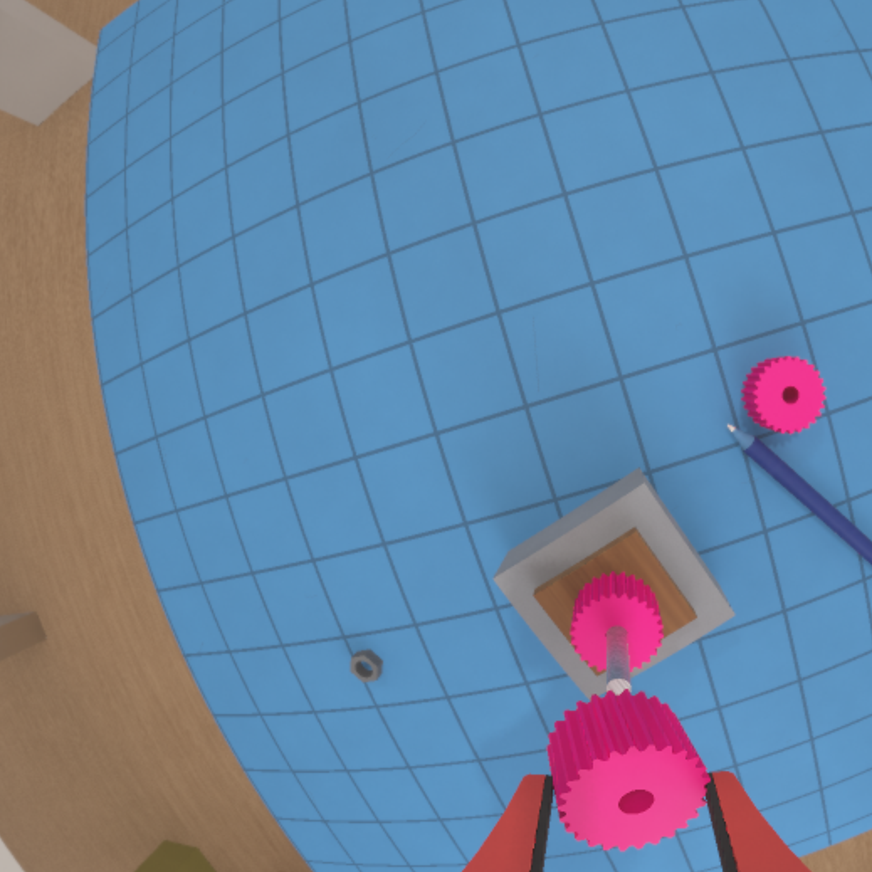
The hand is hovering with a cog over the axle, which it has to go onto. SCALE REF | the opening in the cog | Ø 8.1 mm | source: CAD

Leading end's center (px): (614, 743)
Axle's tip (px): (618, 688)
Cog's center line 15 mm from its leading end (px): (627, 778)
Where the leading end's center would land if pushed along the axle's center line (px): (613, 682)

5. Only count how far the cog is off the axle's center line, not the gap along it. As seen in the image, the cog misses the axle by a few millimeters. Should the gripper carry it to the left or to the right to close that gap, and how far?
To the right, 1.5 mm

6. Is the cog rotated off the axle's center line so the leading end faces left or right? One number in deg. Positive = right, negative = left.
-11

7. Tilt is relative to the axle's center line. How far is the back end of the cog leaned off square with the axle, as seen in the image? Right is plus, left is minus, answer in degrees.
11°

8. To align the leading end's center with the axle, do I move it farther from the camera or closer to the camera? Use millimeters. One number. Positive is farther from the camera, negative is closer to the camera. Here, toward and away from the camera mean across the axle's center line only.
2.3

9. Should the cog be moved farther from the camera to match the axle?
Yes
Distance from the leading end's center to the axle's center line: 2.8 mm
